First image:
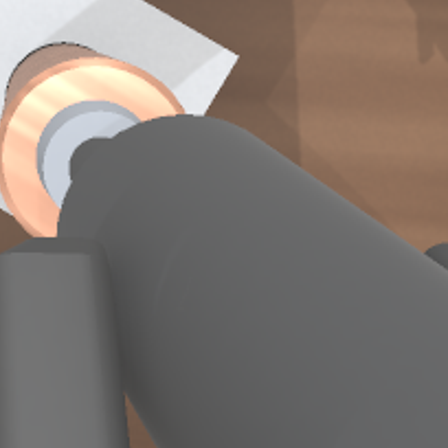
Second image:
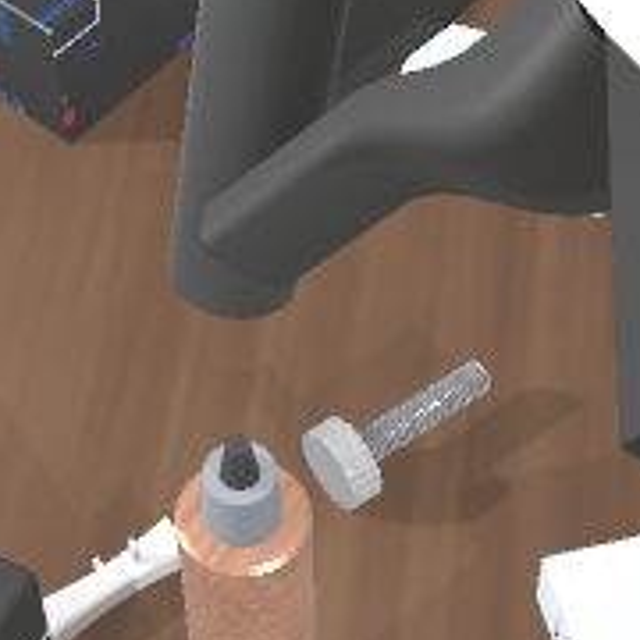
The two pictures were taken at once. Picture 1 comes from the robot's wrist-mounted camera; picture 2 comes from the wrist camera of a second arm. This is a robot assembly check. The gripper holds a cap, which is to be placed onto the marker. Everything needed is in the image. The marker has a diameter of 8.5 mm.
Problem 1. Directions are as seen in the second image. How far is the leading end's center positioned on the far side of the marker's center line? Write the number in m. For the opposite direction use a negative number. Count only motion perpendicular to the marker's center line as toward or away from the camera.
0.002
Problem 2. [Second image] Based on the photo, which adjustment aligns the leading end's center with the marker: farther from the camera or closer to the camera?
closer
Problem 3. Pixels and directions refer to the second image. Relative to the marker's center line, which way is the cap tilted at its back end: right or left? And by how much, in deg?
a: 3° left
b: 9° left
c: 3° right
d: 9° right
d
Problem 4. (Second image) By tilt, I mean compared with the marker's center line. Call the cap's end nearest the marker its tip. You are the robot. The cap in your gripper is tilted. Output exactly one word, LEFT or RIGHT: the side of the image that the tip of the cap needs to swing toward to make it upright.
RIGHT
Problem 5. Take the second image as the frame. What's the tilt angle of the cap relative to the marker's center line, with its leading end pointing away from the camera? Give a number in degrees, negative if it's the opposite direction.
-7
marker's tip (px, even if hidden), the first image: [104, 175]
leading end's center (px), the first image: [179, 236]
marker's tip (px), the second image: [237, 444]
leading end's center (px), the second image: [233, 273]
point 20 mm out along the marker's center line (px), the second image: [228, 326]
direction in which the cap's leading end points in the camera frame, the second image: [-0.10, 0.71, 0.69]
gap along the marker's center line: 0.025 m
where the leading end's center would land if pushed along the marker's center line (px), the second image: [244, 426]
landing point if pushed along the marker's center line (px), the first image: [140, 184]
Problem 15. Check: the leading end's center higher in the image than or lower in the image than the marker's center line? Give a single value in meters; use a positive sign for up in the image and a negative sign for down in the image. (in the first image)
-0.001
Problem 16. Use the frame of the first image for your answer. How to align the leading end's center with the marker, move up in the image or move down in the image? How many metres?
up, 0.001 m
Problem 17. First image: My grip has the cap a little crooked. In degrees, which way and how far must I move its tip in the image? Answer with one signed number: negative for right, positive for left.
-8°
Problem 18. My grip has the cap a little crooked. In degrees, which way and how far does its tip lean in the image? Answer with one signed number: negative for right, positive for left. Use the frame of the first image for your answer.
8°
